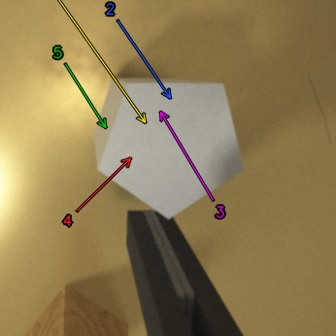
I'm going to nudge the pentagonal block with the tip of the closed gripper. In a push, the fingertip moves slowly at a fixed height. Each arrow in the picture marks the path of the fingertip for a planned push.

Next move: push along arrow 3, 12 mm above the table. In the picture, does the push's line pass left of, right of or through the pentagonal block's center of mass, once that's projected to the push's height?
Right of it

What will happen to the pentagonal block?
It slides, and turns counterclockwise by about 35° (seen from above).
